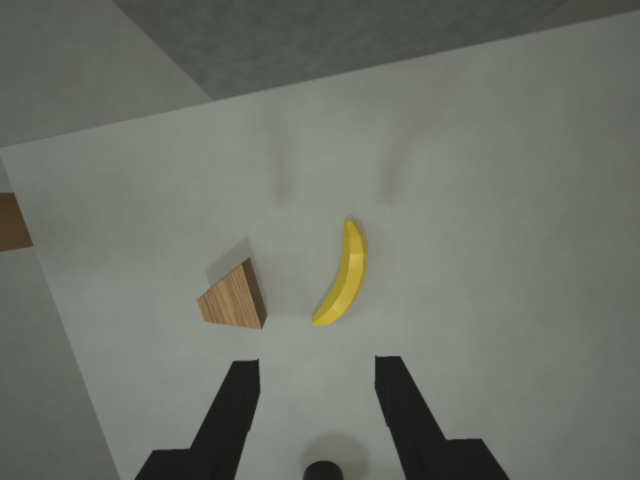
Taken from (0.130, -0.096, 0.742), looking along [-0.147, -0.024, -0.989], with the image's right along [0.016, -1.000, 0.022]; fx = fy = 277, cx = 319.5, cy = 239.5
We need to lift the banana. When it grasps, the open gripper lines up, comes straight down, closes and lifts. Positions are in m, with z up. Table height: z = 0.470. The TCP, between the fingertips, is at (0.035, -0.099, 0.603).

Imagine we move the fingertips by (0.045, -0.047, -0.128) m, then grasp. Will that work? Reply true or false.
true

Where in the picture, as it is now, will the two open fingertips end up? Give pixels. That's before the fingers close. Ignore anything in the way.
(331, 251) and (395, 249)
